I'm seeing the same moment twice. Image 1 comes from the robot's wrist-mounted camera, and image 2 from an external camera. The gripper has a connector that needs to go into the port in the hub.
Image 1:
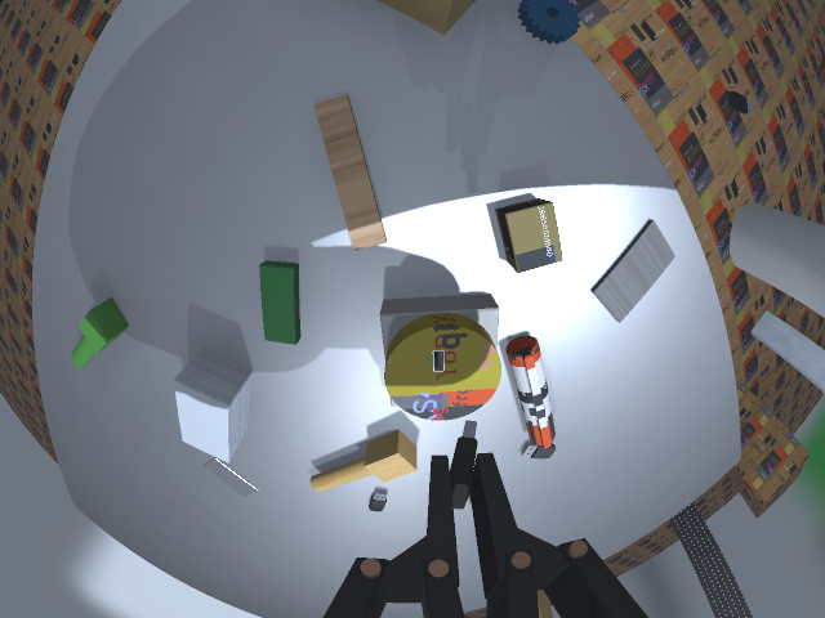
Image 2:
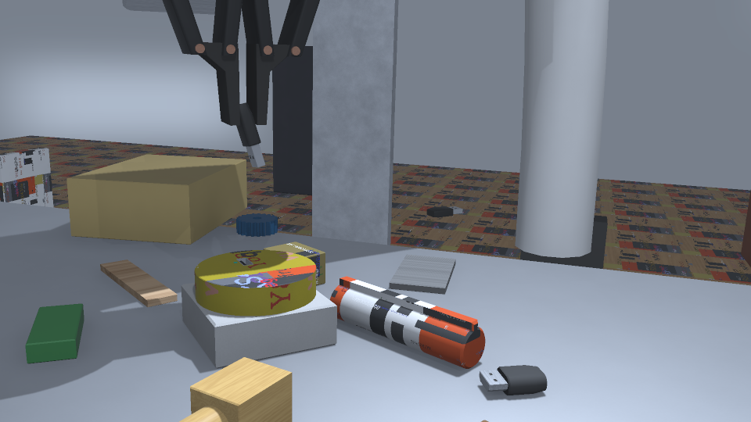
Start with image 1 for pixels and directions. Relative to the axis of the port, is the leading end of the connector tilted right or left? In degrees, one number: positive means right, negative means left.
13
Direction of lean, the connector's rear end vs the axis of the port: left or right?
left
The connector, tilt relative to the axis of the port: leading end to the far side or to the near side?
far side
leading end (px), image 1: (469, 432)
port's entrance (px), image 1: (438, 361)
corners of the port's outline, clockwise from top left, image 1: (433, 351), (443, 350), (443, 370), (434, 371)
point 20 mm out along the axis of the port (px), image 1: (441, 384)
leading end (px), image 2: (258, 166)
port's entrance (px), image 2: (244, 261)
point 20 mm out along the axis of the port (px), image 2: (244, 226)
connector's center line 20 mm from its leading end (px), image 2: (247, 130)
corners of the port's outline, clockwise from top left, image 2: (236, 259), (245, 257), (253, 264), (244, 265)
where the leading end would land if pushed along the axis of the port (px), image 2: (260, 259)
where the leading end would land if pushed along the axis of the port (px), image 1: (455, 360)
